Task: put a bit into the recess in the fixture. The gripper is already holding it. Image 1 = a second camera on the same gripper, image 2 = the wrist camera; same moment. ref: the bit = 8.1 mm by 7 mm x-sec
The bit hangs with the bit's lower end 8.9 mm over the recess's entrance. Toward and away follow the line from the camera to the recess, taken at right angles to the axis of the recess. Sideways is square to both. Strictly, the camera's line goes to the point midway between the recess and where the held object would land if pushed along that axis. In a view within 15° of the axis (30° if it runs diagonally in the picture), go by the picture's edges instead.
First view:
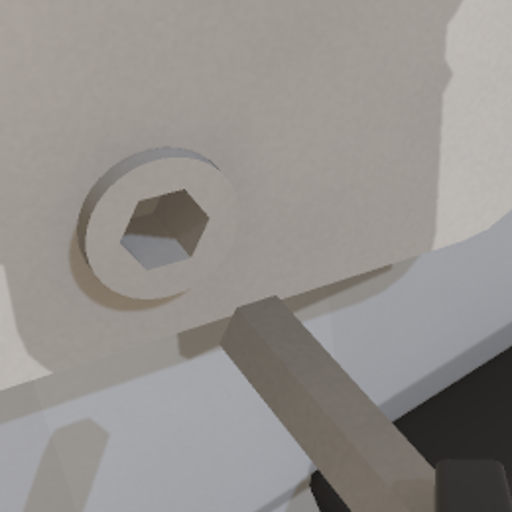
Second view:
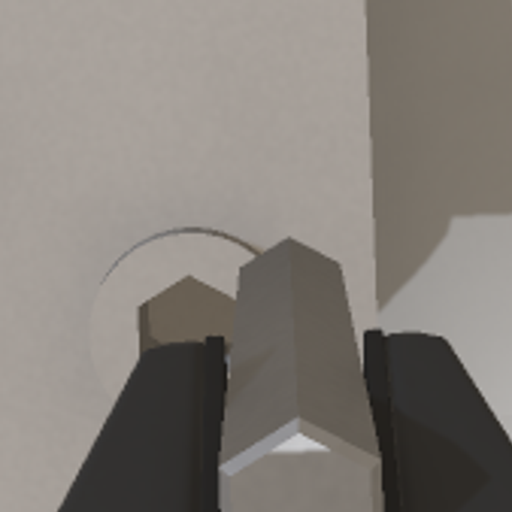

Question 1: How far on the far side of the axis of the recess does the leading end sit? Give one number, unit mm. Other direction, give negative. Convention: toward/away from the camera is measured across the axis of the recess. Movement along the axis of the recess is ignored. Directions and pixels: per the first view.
8.9
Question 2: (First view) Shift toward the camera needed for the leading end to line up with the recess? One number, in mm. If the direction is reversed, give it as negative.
8.9
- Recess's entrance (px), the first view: (165, 230)
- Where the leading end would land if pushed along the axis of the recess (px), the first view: (216, 281)
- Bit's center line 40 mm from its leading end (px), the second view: (299, 472)
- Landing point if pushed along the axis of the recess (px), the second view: (290, 268)
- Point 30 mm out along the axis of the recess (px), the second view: (164, 455)
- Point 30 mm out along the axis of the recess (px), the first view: (317, 410)
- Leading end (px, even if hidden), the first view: (255, 328)
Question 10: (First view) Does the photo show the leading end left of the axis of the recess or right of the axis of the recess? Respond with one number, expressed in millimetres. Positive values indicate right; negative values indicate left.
0.5
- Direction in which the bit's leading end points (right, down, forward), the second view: [-0.02, -0.02, 1.00]
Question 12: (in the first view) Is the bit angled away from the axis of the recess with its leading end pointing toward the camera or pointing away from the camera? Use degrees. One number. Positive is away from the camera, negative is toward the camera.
-0.1
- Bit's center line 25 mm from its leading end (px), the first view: (393, 489)
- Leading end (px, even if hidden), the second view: (291, 293)
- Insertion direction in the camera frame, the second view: [-0.02, -0.02, 1.00]
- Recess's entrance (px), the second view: (190, 334)
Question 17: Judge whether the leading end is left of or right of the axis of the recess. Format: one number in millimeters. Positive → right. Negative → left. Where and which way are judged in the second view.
7.4
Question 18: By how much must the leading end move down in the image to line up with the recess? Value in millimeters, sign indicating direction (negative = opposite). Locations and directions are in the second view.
4.9
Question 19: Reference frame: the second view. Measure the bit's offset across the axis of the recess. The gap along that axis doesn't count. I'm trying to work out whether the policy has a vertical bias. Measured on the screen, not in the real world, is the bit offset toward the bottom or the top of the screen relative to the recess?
Top
